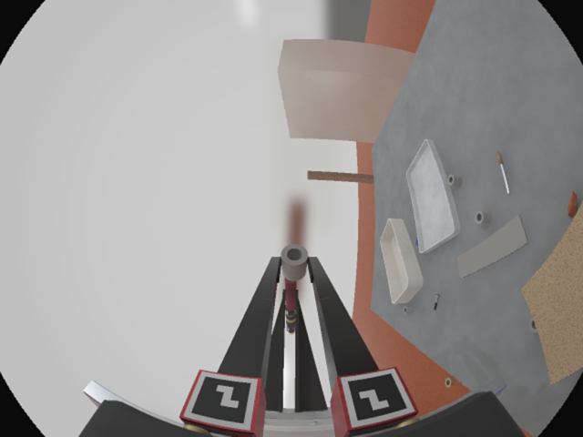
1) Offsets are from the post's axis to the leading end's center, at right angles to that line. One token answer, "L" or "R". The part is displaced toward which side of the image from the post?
R
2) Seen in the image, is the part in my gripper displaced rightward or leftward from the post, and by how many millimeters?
Rightward, 2.7 mm
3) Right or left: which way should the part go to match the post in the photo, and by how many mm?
Left, 2.7 mm
